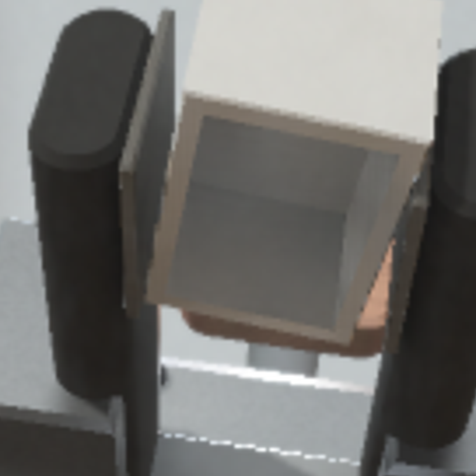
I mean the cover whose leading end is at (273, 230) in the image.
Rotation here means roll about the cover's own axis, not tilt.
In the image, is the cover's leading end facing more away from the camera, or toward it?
toward
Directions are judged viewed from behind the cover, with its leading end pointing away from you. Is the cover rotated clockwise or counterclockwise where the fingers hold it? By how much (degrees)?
counterclockwise, 8°
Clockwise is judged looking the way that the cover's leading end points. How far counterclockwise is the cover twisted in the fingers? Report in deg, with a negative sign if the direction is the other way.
8
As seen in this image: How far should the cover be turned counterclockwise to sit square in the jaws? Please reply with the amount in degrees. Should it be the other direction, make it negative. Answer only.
8
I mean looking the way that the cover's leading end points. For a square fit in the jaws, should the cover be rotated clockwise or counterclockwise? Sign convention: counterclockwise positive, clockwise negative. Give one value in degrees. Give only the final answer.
-8
